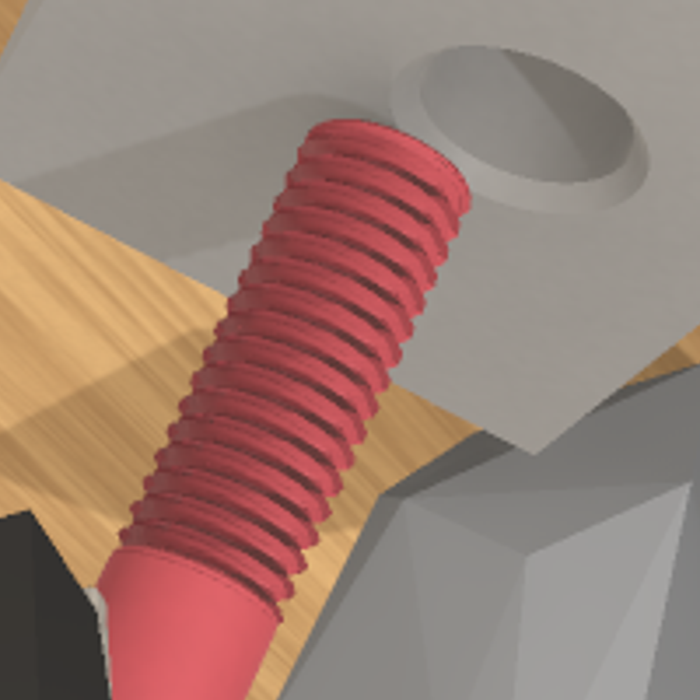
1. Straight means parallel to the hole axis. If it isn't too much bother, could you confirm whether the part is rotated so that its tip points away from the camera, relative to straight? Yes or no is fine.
No
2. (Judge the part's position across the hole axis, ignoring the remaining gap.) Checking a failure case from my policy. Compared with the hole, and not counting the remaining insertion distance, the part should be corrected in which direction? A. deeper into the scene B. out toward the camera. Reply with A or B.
B
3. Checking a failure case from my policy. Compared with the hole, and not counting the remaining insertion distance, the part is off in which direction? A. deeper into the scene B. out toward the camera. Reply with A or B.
A
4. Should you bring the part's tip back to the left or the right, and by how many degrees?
The left, 2°
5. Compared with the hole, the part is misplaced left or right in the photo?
Left
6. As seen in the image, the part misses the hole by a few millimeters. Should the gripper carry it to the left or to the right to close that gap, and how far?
To the right, 4.5 mm
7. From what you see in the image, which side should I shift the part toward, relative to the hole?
The right
